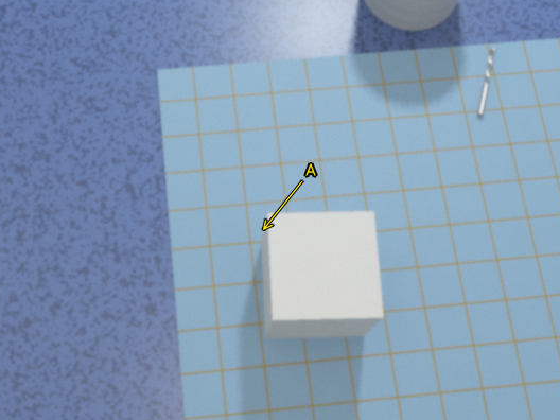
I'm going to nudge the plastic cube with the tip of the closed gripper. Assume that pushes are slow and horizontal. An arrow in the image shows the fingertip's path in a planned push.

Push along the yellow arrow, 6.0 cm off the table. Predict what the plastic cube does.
It slides, and turns counterclockwise by about 25° (seen from above).
